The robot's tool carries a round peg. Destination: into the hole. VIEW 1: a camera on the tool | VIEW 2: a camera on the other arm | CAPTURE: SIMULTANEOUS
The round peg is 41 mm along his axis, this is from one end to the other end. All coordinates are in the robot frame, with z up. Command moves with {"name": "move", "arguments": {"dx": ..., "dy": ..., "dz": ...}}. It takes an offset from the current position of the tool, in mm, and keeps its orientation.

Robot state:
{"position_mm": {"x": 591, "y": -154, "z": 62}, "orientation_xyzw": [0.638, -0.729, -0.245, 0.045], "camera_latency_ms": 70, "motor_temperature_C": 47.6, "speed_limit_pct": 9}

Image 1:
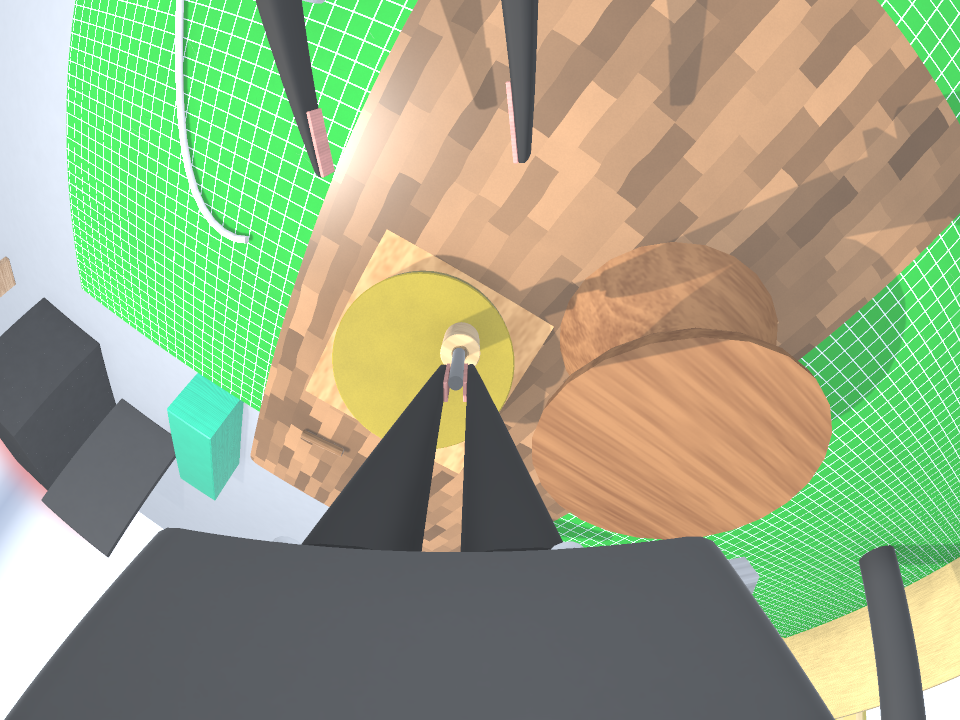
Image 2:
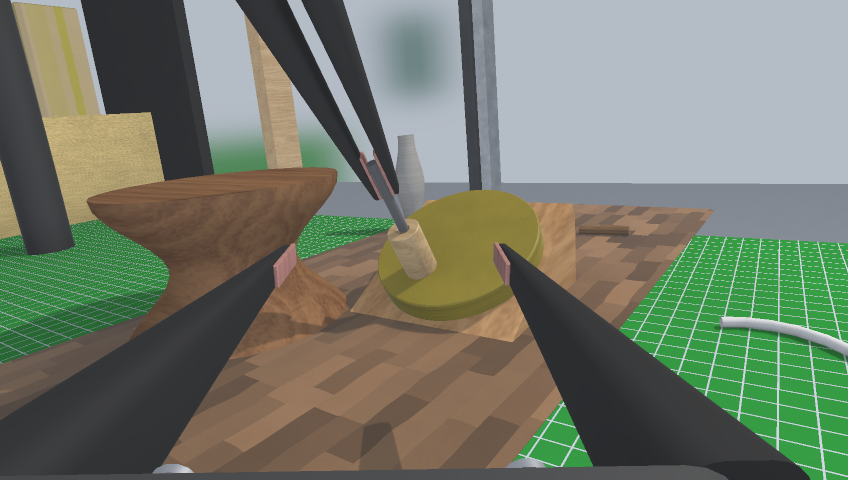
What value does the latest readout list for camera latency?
70 ms
